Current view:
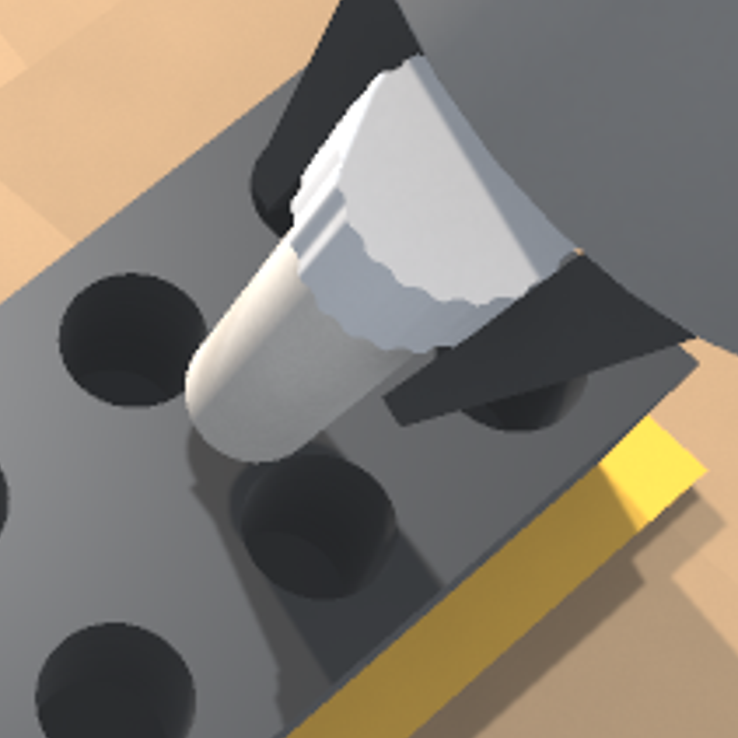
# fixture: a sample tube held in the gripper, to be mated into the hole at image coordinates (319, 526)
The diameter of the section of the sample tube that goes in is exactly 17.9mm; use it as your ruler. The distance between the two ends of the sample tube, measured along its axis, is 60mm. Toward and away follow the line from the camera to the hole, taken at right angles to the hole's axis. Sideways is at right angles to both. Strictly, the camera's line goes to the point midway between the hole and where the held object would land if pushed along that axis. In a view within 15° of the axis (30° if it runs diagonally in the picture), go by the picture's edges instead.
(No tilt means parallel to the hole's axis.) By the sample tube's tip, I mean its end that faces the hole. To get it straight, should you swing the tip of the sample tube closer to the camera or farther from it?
closer
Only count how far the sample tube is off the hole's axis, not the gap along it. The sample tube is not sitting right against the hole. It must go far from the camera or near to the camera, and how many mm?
Near to the camera, by 9.2 mm.
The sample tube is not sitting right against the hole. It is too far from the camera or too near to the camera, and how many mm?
Too far from the camera, by 9.2 mm.
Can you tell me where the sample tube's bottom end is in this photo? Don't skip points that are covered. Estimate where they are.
(252, 395)
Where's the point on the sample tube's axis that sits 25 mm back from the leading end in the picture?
(321, 324)
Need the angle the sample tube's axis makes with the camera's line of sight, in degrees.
24
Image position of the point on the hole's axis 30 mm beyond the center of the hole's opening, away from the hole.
(387, 418)
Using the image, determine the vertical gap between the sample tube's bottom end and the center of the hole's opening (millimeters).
6.3
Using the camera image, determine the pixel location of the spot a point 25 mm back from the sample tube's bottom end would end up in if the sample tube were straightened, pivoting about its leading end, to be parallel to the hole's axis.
(297, 286)
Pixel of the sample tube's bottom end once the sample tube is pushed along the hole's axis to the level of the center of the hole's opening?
(243, 418)
